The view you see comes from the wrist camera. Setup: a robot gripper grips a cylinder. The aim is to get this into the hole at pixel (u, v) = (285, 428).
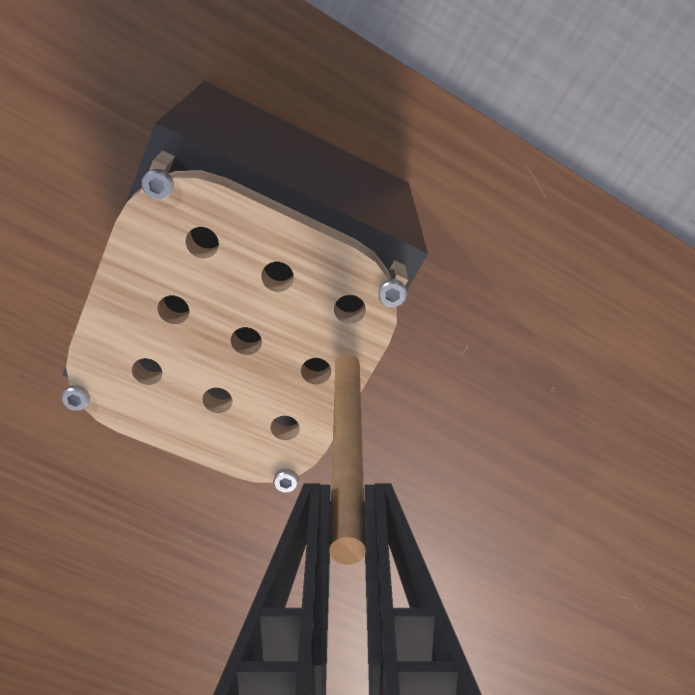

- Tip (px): x=347, y=364
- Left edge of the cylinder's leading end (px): x=335, y=364
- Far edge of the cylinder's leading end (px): x=346, y=375
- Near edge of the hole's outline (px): x=285, y=415
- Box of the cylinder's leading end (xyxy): [335, 353, 359, 375]
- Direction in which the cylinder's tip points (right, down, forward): [0.00, -0.46, 0.89]
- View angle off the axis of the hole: 34°
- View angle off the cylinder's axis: 29°

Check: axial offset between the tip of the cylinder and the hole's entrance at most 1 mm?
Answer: Yes
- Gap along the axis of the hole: 0 mm
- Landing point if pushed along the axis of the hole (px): x=347, y=364

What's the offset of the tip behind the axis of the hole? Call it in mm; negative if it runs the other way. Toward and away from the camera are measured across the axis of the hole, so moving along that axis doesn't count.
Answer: -19

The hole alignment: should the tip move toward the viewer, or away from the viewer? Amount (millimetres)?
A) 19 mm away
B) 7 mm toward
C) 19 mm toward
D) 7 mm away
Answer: A
